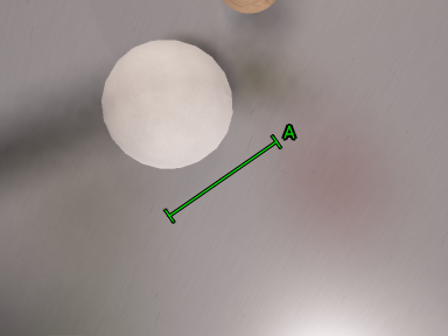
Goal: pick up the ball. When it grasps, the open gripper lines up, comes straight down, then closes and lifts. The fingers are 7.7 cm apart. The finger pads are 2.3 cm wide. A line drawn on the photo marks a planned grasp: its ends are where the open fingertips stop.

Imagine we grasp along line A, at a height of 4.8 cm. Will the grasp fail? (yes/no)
yes
